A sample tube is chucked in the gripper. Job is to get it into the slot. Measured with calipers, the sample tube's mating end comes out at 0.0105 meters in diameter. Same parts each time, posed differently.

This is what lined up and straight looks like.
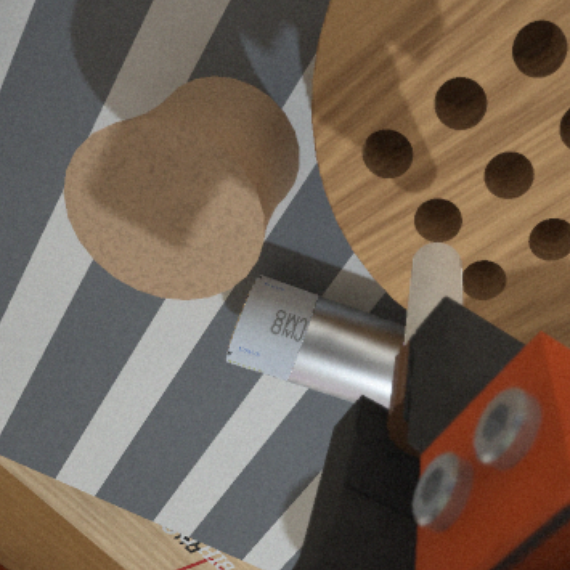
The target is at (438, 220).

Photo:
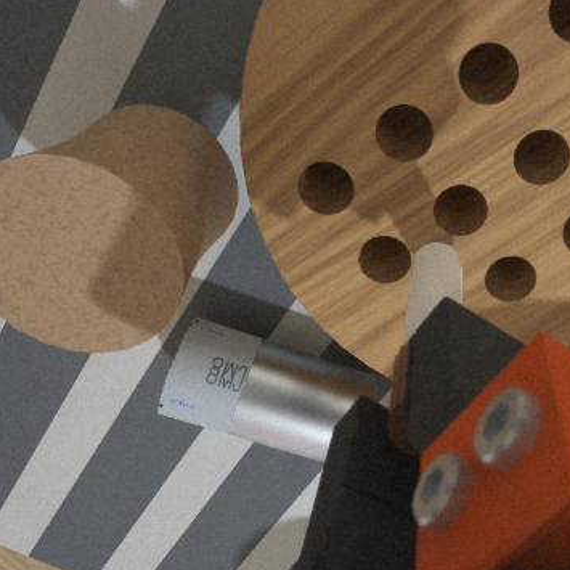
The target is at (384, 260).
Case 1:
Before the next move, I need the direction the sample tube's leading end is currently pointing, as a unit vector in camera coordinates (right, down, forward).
[0.00, -0.49, 0.87]

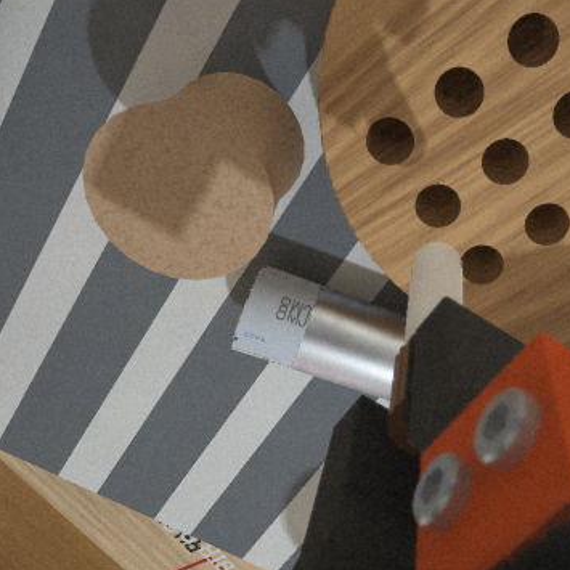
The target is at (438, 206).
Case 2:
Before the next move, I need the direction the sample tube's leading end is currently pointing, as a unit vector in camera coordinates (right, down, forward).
[0.00, -0.49, 0.87]
